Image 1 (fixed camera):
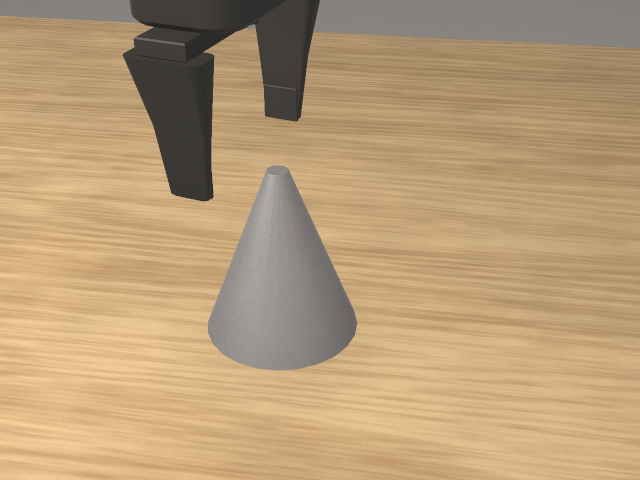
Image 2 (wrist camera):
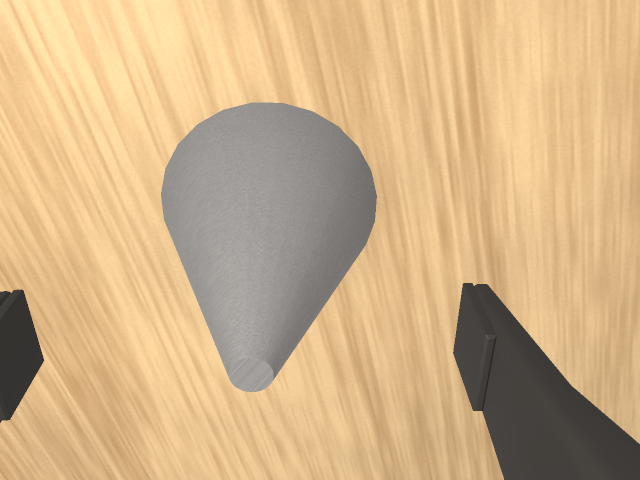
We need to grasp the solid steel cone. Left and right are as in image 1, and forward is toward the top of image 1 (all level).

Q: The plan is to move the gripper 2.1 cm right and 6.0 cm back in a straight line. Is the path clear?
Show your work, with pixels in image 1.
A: Path of the gripper's tip: (241, 153) to (291, 233)
Height above the table: 7.5 cm to 7.5 cm
Nothing is in the way.
Answer: Yes
